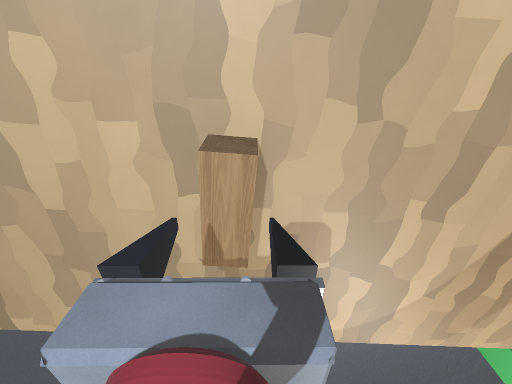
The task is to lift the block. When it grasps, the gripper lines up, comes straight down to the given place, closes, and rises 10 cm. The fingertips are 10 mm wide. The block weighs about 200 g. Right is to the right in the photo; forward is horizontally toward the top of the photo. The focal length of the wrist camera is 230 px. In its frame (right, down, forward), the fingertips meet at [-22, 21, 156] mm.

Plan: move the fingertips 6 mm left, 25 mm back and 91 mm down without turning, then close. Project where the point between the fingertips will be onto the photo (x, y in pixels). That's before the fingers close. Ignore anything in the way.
[229, 190]

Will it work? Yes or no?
Yes

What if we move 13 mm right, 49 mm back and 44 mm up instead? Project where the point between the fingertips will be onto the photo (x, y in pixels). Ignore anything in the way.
[241, 328]

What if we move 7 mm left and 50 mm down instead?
[221, 187]

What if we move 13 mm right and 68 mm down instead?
[246, 178]

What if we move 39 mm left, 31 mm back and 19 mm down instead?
[180, 239]
